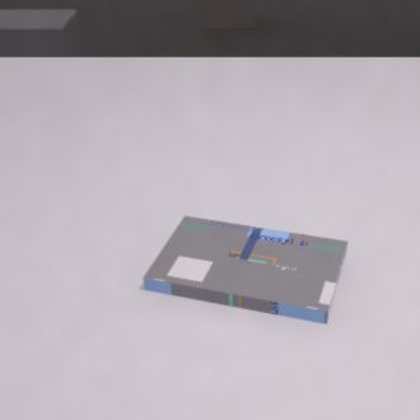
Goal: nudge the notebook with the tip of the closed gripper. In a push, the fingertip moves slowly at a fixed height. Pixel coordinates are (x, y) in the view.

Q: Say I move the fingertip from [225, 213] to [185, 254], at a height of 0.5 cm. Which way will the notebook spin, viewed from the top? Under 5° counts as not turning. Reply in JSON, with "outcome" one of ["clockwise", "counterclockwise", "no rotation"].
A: {"outcome": "counterclockwise"}
